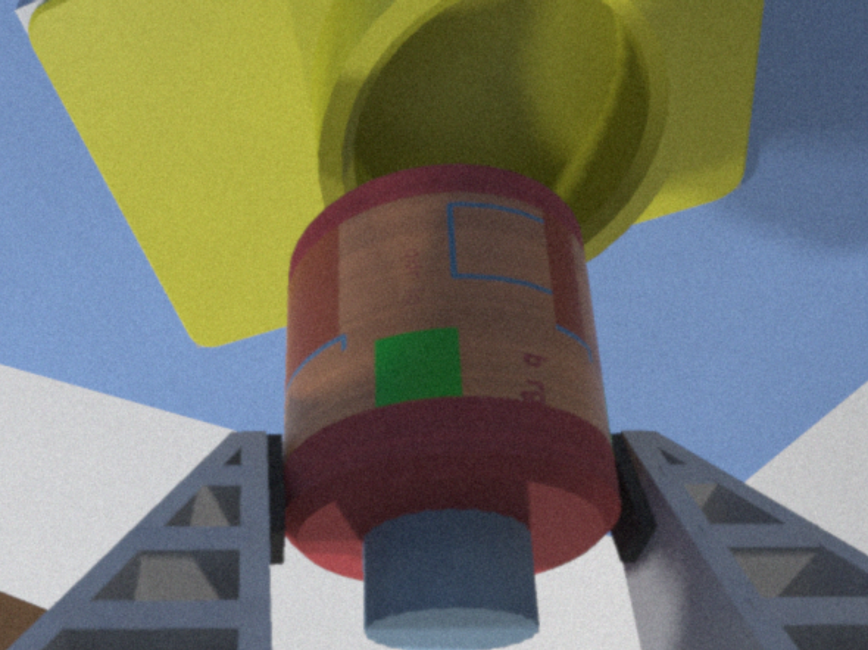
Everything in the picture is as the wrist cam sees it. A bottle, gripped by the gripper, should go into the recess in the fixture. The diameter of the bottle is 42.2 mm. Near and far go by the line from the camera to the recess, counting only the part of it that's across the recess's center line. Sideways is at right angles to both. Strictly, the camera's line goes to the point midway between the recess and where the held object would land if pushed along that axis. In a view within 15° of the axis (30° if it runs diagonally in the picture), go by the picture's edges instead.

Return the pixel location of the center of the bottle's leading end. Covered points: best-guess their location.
[430, 265]
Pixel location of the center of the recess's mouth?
[499, 152]
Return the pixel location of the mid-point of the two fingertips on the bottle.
[439, 450]
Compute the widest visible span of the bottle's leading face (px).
266
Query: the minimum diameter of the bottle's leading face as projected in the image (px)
173
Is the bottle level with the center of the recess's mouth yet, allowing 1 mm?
No
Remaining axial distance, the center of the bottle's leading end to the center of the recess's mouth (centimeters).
1.63 cm
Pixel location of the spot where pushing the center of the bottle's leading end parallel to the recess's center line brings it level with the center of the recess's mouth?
[416, 204]
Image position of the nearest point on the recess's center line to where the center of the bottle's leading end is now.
[521, 211]
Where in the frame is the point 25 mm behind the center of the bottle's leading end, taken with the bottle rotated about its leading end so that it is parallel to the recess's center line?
[456, 379]
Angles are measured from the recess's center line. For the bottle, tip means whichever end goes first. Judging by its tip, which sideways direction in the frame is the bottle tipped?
Right
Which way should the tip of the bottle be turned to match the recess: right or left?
Left
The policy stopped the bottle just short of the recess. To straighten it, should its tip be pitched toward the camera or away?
Its tip should be pitched away from the camera.
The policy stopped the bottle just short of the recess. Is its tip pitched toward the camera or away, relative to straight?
Its tip is pitched toward the camera.
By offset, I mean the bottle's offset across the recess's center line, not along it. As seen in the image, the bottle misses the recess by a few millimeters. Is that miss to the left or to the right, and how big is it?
To the left, 14.0 mm
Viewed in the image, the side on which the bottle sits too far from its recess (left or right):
Left
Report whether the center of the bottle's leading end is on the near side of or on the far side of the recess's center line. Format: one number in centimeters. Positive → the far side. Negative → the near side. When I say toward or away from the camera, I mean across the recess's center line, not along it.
0.31
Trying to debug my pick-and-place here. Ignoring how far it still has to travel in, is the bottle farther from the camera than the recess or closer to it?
Farther
